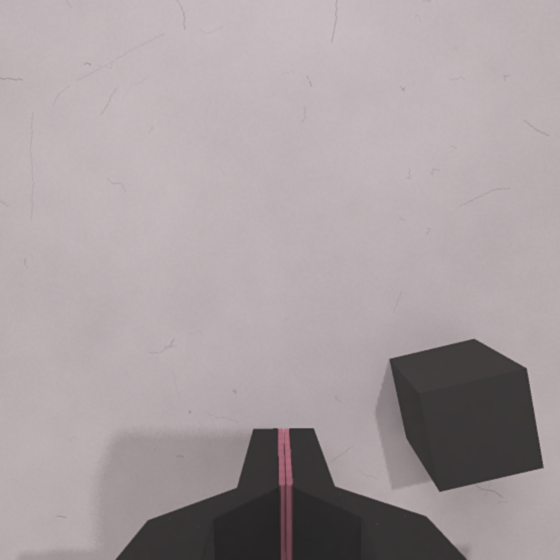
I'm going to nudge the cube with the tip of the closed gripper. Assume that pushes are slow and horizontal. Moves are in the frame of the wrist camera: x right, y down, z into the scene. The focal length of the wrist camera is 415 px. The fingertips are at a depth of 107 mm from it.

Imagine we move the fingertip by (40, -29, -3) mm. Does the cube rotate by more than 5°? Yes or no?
Yes

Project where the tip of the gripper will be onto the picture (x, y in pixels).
(442, 361)

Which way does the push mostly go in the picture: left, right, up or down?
right

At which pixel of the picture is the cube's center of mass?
(458, 407)

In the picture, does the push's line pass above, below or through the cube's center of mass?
Above it
